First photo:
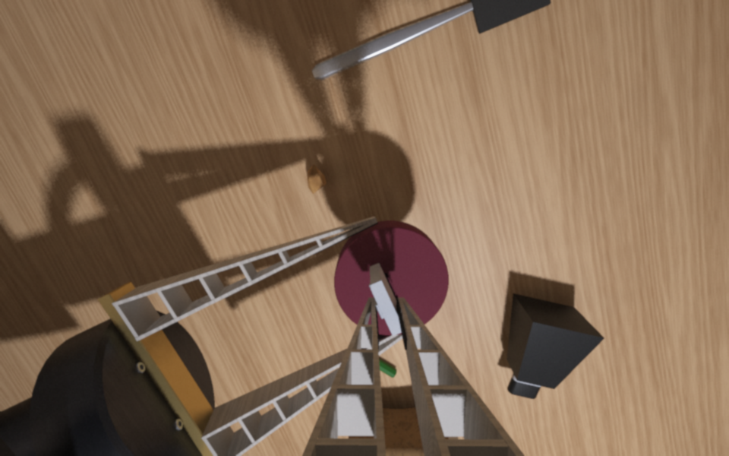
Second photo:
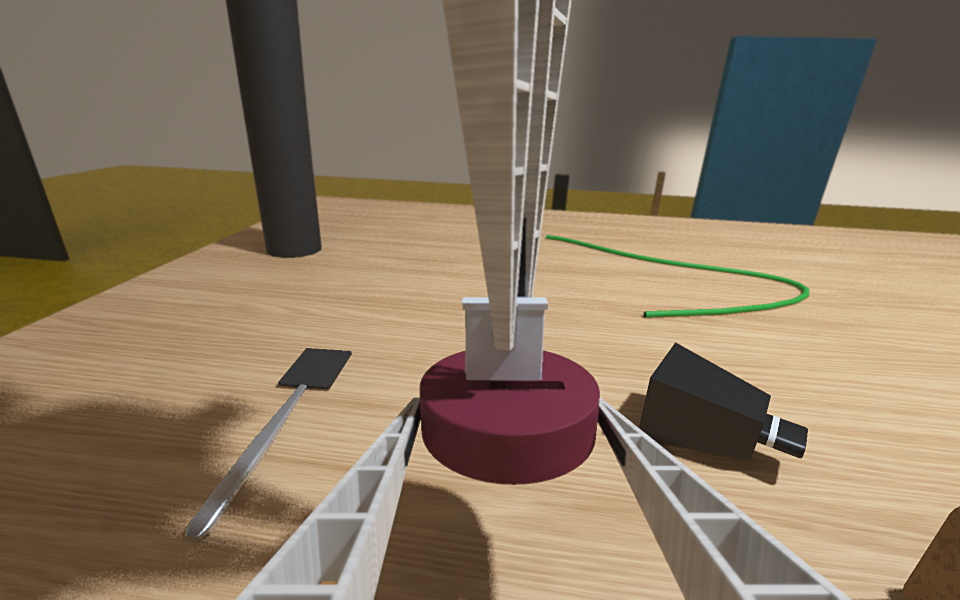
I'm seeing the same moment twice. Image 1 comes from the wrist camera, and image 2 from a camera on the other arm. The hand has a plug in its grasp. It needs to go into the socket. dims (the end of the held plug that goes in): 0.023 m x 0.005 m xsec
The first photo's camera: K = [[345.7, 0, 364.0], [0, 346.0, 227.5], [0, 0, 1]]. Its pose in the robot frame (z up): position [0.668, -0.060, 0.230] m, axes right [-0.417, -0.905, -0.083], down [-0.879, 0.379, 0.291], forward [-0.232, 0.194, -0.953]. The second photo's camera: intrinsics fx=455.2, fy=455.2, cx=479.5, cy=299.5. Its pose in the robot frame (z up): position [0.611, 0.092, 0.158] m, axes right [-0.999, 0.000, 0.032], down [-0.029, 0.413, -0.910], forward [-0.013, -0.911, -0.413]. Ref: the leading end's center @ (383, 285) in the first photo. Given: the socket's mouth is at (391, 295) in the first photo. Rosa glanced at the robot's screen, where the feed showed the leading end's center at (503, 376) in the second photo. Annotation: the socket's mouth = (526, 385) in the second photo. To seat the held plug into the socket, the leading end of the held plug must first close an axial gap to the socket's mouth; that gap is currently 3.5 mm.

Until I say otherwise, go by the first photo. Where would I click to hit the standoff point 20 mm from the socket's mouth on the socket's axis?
(394, 313)
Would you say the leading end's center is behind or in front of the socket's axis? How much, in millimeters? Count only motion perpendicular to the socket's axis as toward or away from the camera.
7.0 mm in front
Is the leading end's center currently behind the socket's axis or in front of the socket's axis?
In front
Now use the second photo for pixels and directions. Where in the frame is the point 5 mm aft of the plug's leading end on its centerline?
(503, 362)
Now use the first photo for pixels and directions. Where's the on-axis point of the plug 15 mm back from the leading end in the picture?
(385, 298)
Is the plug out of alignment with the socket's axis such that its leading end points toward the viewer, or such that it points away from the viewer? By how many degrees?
0°
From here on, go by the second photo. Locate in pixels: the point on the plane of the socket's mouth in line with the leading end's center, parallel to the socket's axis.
(503, 386)
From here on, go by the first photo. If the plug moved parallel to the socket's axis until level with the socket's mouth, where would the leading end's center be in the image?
(383, 282)
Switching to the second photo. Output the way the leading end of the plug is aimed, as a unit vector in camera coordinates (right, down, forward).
[0.00, 0.95, 0.31]
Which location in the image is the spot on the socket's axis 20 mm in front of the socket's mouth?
(529, 325)
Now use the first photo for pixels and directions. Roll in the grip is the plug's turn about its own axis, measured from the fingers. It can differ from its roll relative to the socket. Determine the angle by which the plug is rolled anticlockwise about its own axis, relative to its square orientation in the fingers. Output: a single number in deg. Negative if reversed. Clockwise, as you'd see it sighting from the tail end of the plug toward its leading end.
24
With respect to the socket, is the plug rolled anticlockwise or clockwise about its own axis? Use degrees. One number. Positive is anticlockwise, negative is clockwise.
0
